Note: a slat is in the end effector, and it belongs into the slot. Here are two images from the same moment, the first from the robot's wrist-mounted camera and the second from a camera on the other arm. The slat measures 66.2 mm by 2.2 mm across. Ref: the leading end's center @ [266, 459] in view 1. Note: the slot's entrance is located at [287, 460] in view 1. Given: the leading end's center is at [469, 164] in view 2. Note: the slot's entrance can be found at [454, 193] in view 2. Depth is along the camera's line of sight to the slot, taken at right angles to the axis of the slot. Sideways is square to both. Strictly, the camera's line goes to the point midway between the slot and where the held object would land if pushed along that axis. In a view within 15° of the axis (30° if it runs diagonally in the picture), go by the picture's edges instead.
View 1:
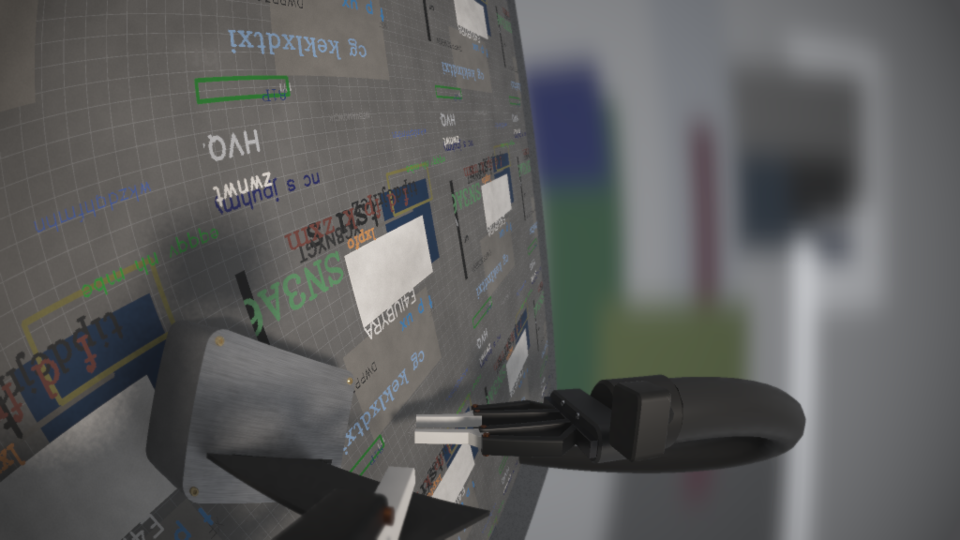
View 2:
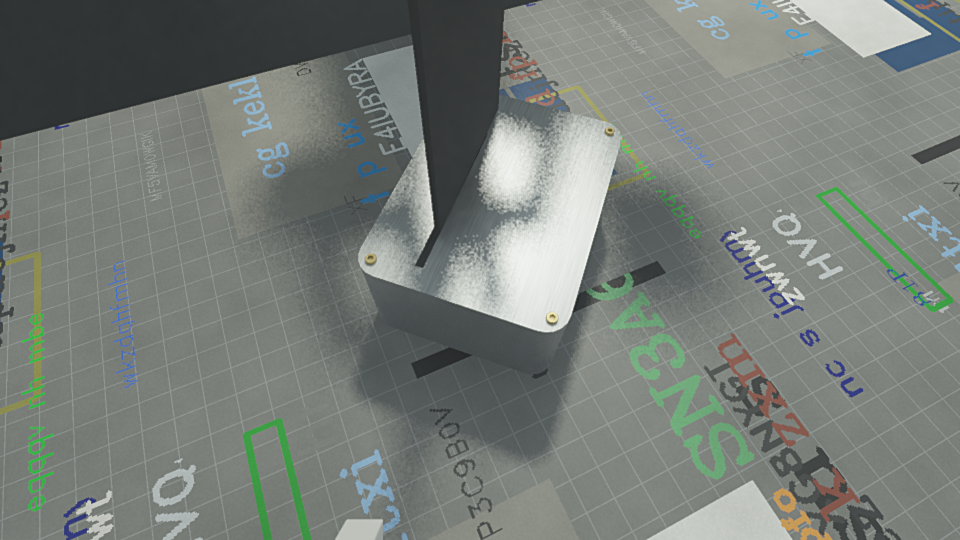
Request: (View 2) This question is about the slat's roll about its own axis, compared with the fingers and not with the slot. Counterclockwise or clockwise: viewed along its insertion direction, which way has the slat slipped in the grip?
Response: It has slipped clockwise in the grip.
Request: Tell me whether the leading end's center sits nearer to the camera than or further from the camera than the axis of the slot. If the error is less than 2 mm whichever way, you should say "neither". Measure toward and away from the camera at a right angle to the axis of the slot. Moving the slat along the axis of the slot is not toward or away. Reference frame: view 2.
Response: Further
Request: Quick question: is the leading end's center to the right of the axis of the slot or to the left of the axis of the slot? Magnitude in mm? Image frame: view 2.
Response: Right, 5.8 mm
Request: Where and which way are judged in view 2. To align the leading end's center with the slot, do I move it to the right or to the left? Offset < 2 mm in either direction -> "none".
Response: Left
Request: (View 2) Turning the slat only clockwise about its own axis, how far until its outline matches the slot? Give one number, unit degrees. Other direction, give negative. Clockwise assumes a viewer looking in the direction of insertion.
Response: 1
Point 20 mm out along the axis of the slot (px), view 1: [315, 473]
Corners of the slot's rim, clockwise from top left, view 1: [232, 454], [332, 459], [331, 464], [231, 460]
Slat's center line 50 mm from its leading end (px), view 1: [346, 495]
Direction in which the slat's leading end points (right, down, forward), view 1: [-0.93, 0.01, 0.37]
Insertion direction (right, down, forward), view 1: [-0.93, 0.01, 0.37]
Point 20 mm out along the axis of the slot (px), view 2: [452, 155]
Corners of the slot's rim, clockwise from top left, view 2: [481, 131], [488, 133], [423, 268], [414, 265]
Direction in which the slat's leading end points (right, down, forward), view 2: [-0.01, 0.50, 0.87]
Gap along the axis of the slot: 0.9 mm
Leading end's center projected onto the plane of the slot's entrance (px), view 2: [469, 166]
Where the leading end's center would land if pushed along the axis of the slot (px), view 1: [265, 458]
